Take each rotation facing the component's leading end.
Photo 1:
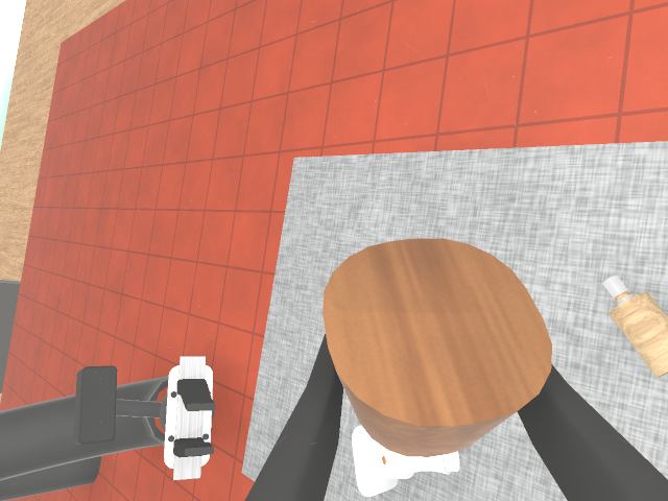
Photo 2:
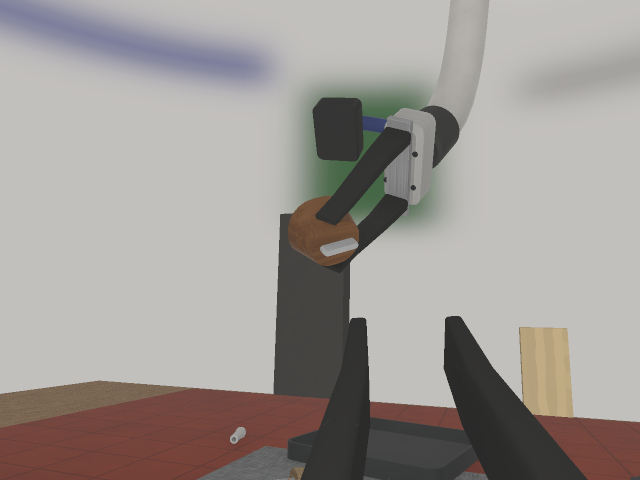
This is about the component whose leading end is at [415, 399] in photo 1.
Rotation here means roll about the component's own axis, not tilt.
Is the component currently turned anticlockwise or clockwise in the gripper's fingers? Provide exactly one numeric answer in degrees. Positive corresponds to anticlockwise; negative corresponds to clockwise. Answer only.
-10.1
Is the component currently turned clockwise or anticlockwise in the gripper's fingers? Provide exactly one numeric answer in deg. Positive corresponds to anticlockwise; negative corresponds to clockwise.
-10.1
